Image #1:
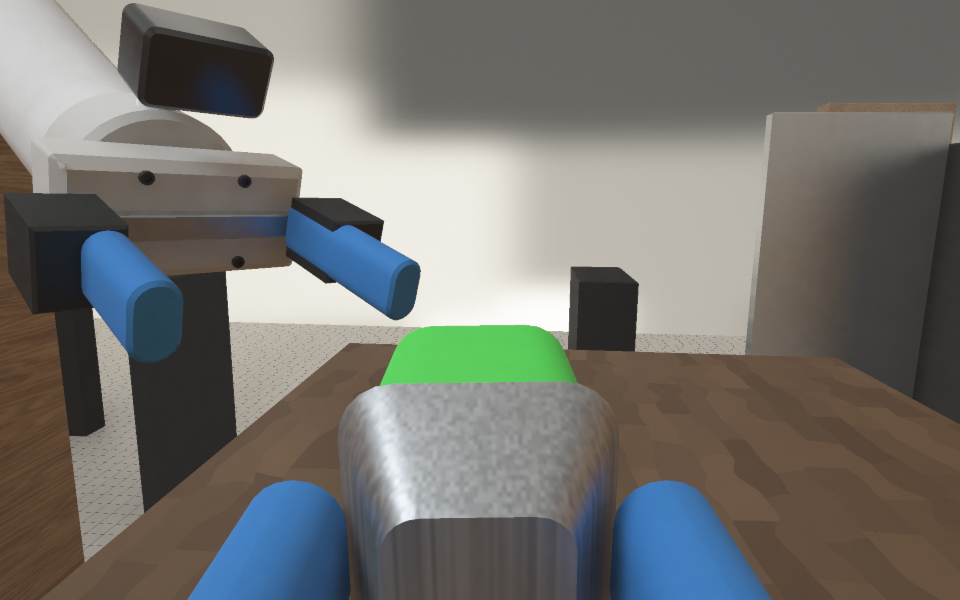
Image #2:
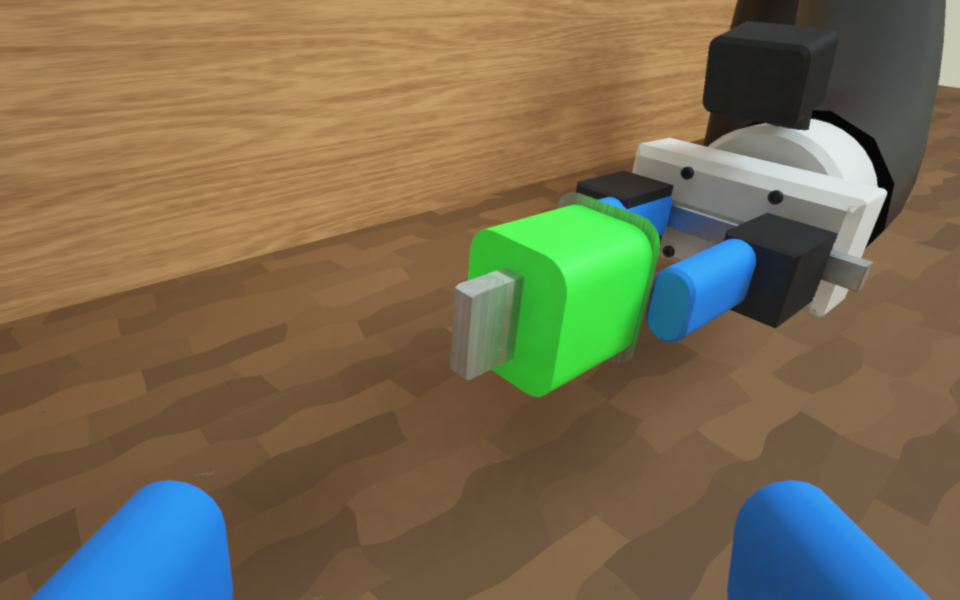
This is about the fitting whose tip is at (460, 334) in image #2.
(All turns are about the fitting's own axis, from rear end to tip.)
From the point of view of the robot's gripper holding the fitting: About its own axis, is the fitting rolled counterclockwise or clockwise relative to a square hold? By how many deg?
1° counterclockwise
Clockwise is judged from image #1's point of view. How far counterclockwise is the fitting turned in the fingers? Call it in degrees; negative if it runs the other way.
1
